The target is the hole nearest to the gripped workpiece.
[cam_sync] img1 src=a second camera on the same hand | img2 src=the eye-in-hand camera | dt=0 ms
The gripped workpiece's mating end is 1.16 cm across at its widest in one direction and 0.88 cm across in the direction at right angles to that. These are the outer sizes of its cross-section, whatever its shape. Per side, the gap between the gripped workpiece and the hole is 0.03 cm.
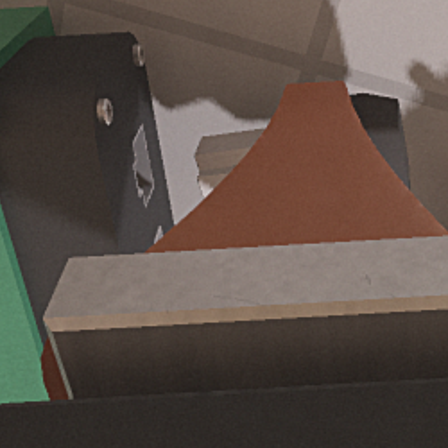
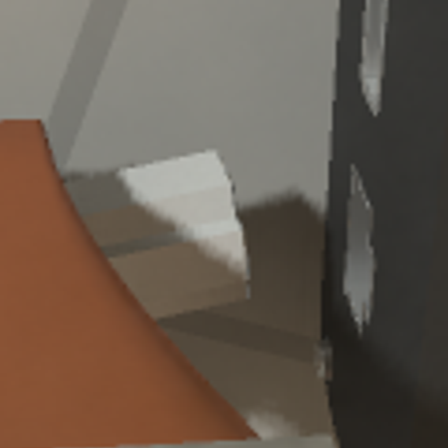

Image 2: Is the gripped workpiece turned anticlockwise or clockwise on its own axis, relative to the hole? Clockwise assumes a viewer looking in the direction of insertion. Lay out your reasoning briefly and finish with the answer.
Across its tip, its midline runs from [225, 165] to [241, 279]
Matched to the hole, that would run from [226, 167] to [240, 277]
So it's rolled about 3° anticlockwise
=> anticlockwise
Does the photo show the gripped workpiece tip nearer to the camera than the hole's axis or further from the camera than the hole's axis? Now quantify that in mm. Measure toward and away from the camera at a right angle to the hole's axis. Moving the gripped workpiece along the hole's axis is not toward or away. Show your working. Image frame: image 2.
Image 2: tip at [233, 224], hole at [357, 251]
Image 1: tip at [205, 172], hole at [143, 165]
Let g be the gap along the axis, d the offset away from image 2's camera, and s the offset downward in image 2
s ≈ -3.0 mm
In image 2 it looks 10.5 mm out along the axis: 0.98 g + 0.2 d = 10.5
In image 1 it looks 2.0 mm across the axis (down is positive): -0.87 d - 0.5 s = 2.0
Solving: g = 10.8 mm, d = -0.6 mm
=> 0.6 mm nearer
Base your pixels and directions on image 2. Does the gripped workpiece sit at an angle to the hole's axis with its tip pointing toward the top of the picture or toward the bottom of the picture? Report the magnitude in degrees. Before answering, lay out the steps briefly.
Tip at [233, 224]
10 mm back along its center line: [122, 248]
If it were straight, that would be at [119, 230]
The difference has a component of 17.5 px toward the bottom of the picture
At about 11.42 px/mm, that's 17.5 / 11.42 = 1.5 mm
Its rear end leans asin(1.5 / 10) = 9° that way, so its tip points toward the top of the picture
=> 9° up
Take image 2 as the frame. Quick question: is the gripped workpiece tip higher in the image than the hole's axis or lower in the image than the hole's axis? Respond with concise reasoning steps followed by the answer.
Tip at [233, 224], hole at [357, 251]
Gap along the axis ≈ 10.8 mm
Pushed straight in, it lands at [357, 216]
Its miss has a component of 34.2 px toward the top of the picture
Scale that way ≈ 11.4 px/mm
Offset = 34.2 / 11.4 = 3.0 mm
=> higher
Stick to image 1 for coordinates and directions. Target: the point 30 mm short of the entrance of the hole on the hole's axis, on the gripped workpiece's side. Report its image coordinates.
[307, 155]
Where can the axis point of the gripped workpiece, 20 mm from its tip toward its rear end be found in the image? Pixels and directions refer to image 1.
[311, 158]
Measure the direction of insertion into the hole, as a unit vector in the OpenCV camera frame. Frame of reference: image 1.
[-1.00, 0.06, 0.00]
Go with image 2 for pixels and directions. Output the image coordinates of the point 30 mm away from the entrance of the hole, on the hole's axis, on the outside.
[17, 270]
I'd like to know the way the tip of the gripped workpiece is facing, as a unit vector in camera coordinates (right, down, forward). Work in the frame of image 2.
[0.98, -0.21, 0.00]
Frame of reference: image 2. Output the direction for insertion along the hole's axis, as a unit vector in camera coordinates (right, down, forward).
[1.00, -0.06, 0.00]
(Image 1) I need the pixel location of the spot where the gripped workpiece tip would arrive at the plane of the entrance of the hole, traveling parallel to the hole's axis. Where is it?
[147, 176]
